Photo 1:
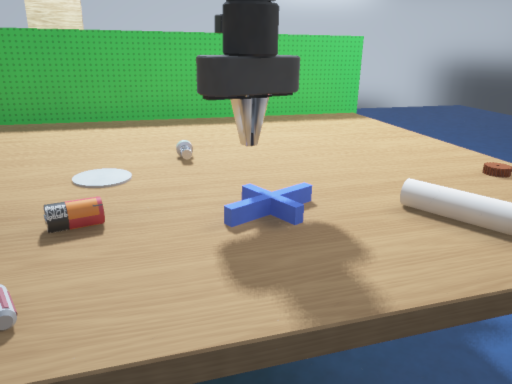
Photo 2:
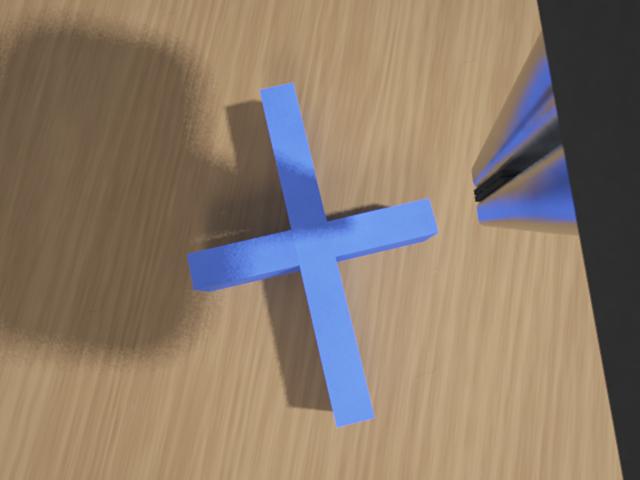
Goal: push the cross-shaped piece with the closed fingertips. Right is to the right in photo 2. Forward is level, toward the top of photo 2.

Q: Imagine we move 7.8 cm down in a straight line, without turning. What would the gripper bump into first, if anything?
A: The cross-shaped piece
